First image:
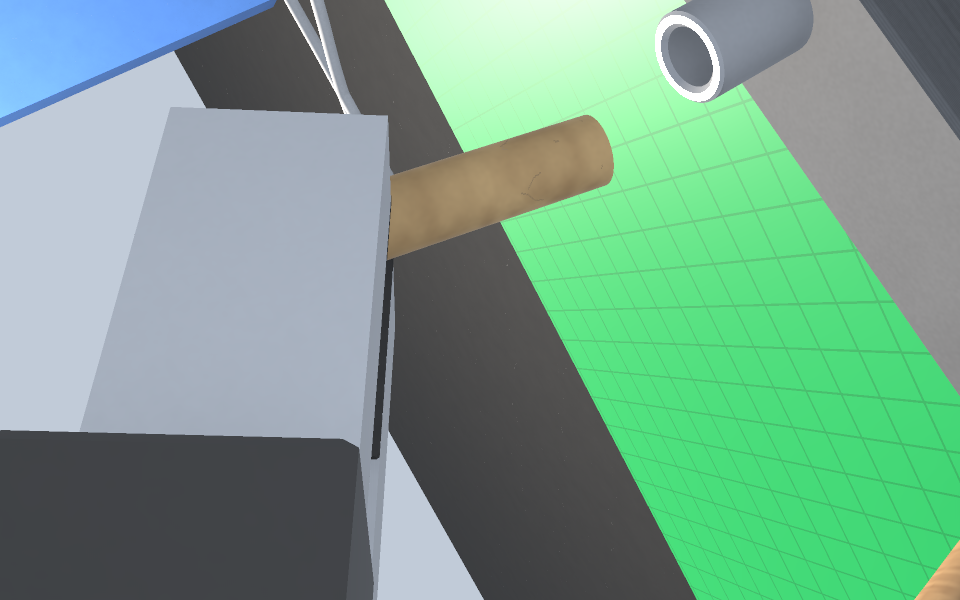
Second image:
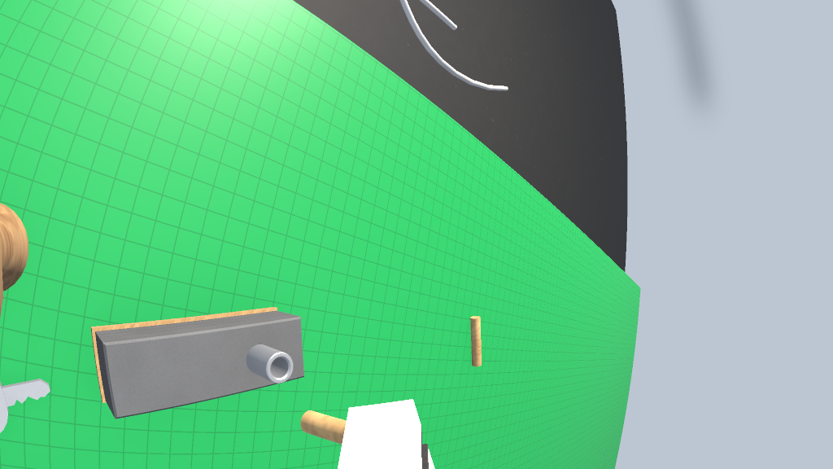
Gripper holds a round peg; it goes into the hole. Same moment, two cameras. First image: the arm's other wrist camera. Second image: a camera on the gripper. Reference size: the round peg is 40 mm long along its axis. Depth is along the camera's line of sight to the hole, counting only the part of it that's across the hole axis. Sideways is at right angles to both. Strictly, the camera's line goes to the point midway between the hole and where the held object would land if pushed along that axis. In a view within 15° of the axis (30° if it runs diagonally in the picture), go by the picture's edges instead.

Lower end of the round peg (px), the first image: (594,150)
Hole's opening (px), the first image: (686,59)
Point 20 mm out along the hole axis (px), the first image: (564,126)
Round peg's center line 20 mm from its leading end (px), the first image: (422,207)
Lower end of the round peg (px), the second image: (308,421)
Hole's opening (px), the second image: (280,368)
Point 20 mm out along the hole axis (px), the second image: (311,381)
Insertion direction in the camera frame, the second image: [-0.77, 0.01, 0.63]
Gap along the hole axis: 25.2 mm
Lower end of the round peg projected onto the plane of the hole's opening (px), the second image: (269,400)
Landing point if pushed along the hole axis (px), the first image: (761,54)
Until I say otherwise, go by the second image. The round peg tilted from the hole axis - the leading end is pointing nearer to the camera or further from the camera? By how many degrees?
Nearer, 8°
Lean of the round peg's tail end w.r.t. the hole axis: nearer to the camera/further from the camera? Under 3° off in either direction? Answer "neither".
Further
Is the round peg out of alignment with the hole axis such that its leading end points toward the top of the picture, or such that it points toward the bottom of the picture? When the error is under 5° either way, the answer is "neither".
Down
